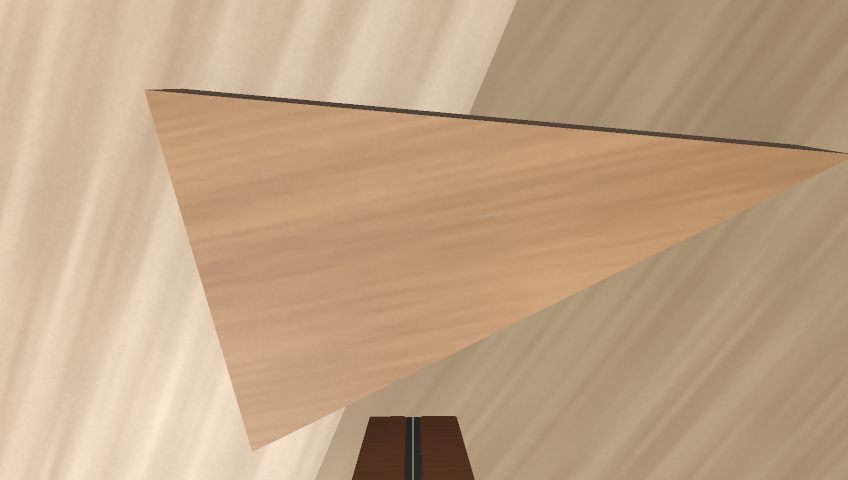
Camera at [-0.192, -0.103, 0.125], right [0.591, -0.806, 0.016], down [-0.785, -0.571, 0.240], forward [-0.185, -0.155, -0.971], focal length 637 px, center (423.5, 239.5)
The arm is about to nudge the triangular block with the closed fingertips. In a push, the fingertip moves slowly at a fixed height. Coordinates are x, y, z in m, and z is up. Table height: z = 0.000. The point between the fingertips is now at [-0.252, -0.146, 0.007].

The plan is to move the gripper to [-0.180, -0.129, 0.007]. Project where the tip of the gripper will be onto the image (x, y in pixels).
[566, 108]

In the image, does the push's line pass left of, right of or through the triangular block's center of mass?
Right of it

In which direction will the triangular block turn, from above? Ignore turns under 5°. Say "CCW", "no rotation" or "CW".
CCW
